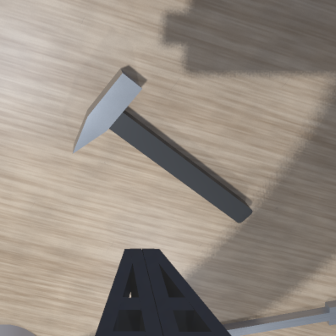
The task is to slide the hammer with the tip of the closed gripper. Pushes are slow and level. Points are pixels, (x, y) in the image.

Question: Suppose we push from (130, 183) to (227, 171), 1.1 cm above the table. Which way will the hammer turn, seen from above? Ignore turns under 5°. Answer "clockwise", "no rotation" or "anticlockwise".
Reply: anticlockwise
